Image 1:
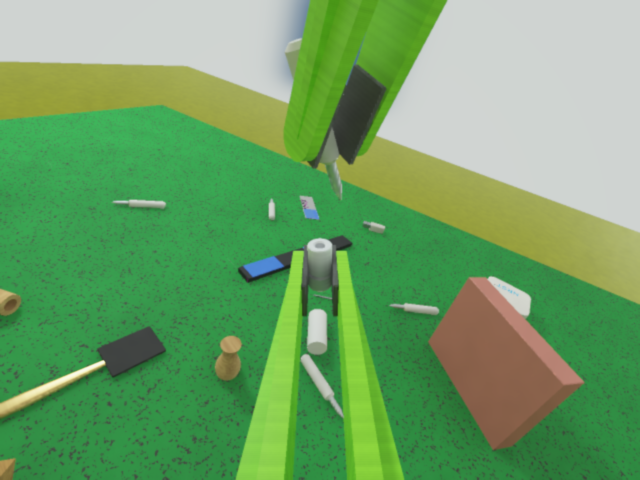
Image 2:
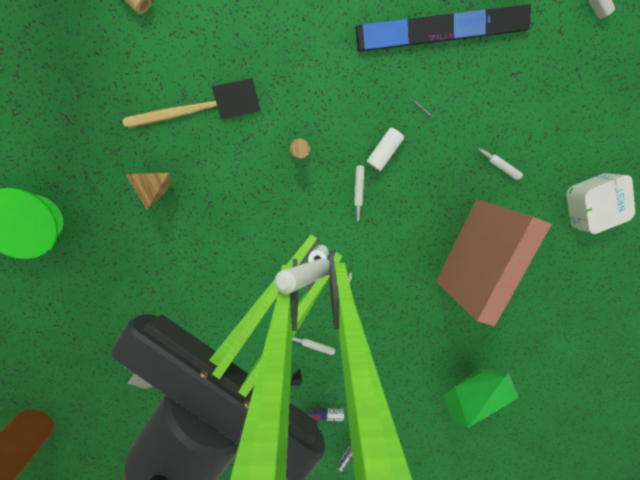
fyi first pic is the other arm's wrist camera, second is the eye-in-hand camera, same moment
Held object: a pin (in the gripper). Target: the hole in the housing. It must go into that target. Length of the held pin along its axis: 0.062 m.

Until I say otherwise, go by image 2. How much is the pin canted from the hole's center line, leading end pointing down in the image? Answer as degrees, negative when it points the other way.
4
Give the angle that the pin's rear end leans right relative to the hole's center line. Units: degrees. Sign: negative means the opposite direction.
-16
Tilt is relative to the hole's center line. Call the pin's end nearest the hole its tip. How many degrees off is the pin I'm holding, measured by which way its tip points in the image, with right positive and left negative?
16°
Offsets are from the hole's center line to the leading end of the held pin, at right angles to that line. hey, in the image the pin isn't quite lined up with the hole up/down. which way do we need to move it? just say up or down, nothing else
down
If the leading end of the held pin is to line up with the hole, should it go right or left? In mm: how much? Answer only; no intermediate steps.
left, 12.4 mm
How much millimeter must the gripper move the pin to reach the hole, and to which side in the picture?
12.4 mm to the left
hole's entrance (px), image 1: (319, 244)
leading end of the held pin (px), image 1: (340, 200)
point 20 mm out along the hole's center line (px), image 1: (319, 203)
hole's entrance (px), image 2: (317, 259)
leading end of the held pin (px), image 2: (336, 262)
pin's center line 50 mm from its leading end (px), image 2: (296, 277)
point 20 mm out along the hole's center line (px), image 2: (313, 266)
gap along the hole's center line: 17.2 mm
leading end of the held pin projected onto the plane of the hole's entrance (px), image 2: (338, 256)
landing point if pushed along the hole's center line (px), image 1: (339, 234)
